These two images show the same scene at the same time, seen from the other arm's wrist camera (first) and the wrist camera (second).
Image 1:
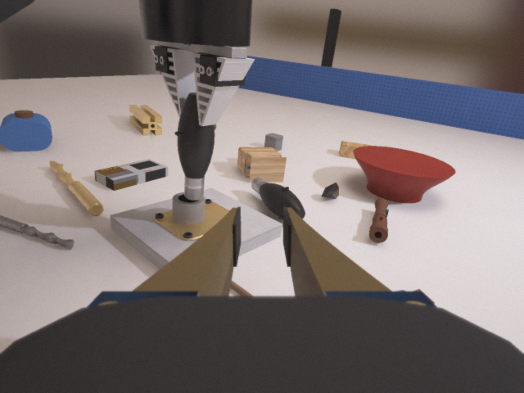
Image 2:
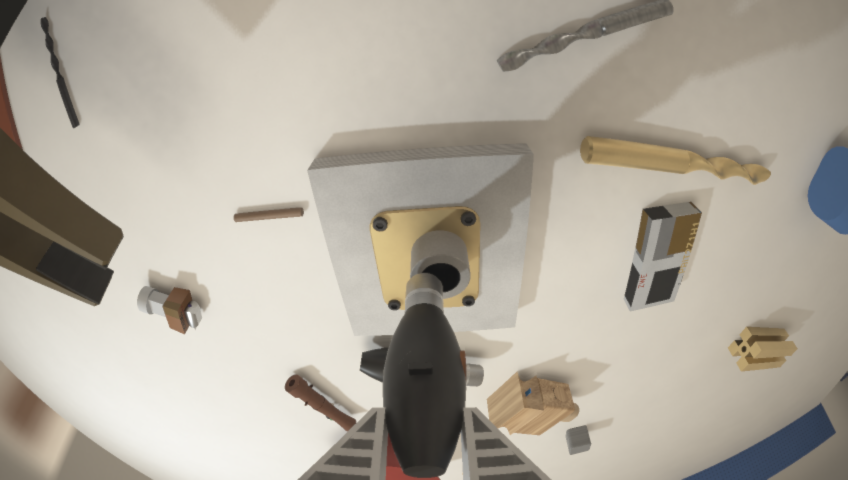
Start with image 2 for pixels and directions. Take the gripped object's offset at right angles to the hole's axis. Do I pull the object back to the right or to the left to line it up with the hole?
right
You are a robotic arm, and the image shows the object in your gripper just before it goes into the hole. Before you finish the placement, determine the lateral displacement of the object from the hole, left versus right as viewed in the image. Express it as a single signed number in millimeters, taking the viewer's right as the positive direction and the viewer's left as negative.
-7 mm
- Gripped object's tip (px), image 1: (193, 196)
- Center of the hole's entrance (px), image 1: (189, 198)
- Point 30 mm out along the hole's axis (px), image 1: (190, 163)
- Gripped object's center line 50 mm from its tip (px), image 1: (196, 135)
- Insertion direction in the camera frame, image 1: [-0.11, 0.91, 0.40]
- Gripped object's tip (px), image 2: (424, 284)
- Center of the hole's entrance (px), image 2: (440, 278)
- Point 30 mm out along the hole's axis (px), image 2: (443, 331)
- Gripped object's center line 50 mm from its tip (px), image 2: (424, 387)
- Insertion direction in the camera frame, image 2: [0.00, -0.59, 0.81]
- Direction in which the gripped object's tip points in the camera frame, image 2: [0.00, -0.59, 0.81]
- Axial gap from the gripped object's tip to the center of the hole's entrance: 4 mm
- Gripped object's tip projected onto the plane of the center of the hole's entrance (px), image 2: (424, 278)
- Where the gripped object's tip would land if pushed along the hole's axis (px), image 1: (193, 201)
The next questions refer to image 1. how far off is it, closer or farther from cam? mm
closer, 6 mm
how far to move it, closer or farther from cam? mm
farther, 6 mm
